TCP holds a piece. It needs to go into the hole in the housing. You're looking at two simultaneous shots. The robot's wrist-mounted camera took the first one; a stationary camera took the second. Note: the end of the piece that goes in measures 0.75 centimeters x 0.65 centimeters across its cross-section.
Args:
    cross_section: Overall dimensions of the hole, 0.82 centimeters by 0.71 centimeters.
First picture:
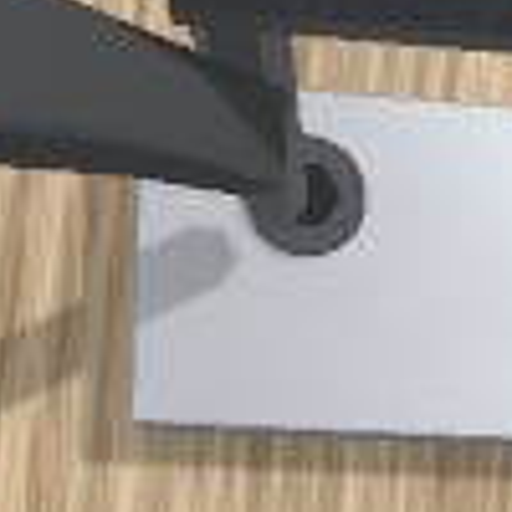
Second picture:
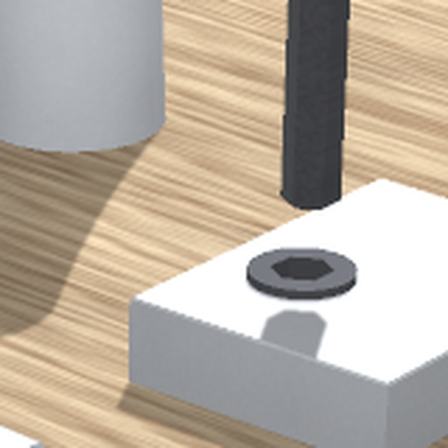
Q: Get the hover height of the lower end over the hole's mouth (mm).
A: 10.6 mm
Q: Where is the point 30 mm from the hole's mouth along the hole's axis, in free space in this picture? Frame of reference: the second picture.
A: (311, 34)
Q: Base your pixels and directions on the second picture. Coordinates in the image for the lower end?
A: (310, 201)
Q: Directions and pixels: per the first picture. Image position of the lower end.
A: (273, 198)
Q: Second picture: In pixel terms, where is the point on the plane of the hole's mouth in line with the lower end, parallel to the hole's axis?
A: (307, 282)
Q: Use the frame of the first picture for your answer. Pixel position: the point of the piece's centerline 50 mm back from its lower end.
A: (244, 53)
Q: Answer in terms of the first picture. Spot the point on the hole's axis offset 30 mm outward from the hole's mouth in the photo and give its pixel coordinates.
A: (298, 123)
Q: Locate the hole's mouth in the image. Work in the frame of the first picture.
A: (305, 194)
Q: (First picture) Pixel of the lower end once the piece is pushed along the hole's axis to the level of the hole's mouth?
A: (277, 218)
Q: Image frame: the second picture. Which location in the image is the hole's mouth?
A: (302, 268)
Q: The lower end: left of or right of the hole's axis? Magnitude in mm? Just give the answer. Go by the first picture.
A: left, 3.2 mm
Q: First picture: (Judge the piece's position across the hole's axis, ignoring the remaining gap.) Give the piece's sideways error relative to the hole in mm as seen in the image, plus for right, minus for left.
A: -3.2 mm
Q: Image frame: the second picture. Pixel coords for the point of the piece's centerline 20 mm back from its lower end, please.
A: (317, 42)
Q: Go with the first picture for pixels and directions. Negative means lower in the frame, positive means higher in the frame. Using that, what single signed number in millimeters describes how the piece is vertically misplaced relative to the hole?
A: -3.0 mm
